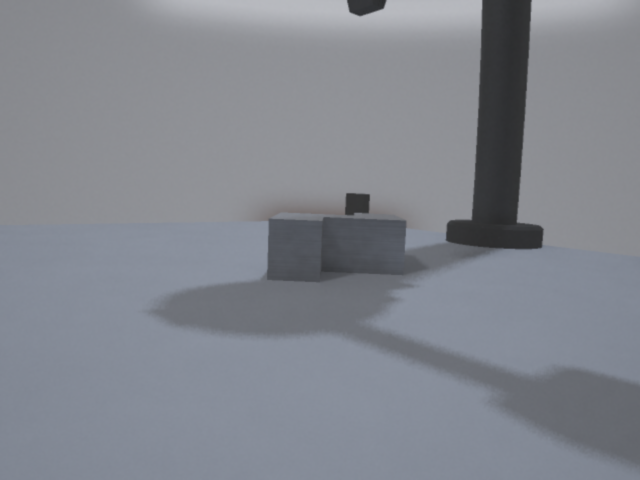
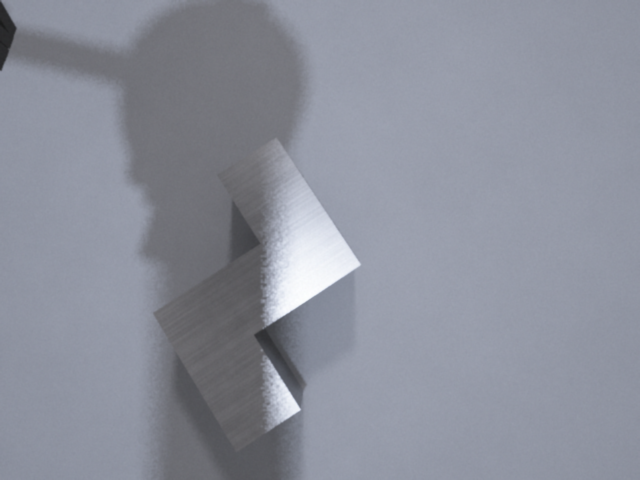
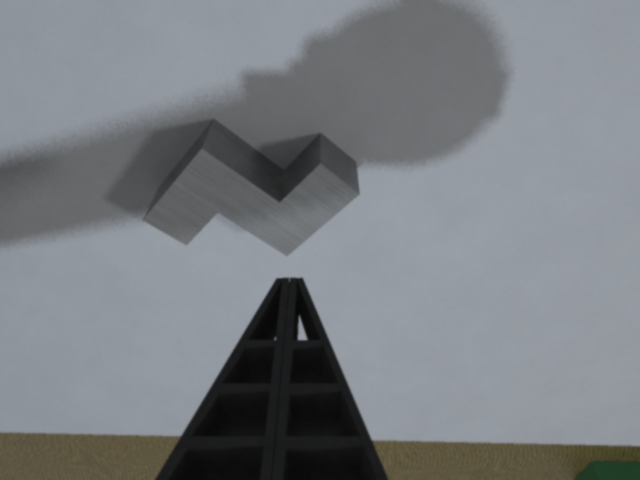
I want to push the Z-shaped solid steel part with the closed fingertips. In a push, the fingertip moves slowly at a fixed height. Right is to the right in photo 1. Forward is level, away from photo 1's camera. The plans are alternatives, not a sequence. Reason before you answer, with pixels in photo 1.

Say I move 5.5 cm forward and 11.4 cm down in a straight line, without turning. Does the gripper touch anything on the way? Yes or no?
Path of the gripper's tip: [366, 10] to [348, 238]
Height above the table: 13.2 cm to 1.8 cm
After 11.2 cm, a finger hits the Z-shaped solid steel part at [336, 216].
Answer: Yes

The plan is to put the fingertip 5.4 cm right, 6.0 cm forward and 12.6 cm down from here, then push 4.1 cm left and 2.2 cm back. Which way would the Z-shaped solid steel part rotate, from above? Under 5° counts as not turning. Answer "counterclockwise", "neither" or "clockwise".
Center of mass: [339, 242]
Path: [433, 260] to [372, 263]
Looking along the push, its line passes 2.1 cm left of the center of mass.
Pushing on the left turns it clockwise.
Answer: clockwise

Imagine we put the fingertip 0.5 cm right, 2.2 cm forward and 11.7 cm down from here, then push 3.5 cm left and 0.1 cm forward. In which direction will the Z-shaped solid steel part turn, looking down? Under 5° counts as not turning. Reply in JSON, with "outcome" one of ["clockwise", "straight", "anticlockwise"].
Center of mass: [339, 242]
Path: [360, 252] to [296, 249]
Looking along the push, its line passes 2.9 cm left of the center of mass.
Pushing on the left turns it clockwise.
Answer: {"outcome": "clockwise"}

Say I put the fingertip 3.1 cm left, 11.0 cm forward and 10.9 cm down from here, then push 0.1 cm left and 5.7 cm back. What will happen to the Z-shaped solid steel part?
Center of mass: [339, 242]
Path: [300, 221] to [294, 228]
Looking along the push, its line passes 2.7 cm right of the center of mass.
Pushing on the right turns it counterclockwise.
Answer: It slides, and turns counterclockwise by about 25° (seen from above).

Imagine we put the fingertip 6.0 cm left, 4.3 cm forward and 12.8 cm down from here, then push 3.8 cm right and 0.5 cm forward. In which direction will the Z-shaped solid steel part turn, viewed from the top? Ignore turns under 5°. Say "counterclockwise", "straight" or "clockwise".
Center of mass: [339, 242]
Path: [246, 260] to [311, 261]
The line of the push goes through the center of mass.
That leaves almost no lever to turn it.
Answer: straight

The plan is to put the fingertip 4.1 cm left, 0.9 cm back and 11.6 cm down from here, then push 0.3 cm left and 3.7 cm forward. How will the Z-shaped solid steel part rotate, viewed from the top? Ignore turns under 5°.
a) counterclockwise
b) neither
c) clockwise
Center of mass: [339, 242]
Path: [269, 254] to [270, 245]
Looking along the push, its line passes 4.1 cm left of the center of mass.
Pushing on the left turns it clockwise.
Answer: c

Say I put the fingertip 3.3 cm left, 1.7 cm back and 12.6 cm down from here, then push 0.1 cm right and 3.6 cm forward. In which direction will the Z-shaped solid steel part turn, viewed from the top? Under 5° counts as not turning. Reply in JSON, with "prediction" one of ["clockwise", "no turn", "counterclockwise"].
Center of mass: [339, 242]
Path: [284, 277] to [290, 265]
Looking along the push, its line passes 2.6 cm left of the center of mass.
Pushing on the left turns it clockwise.
Answer: {"prediction": "clockwise"}

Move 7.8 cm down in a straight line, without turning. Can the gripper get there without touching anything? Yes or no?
Path of the gripper's tip: [366, 10] to [358, 177]
Height above the table: 13.2 cm to 5.4 cm
Nothing is in the way.
Answer: Yes
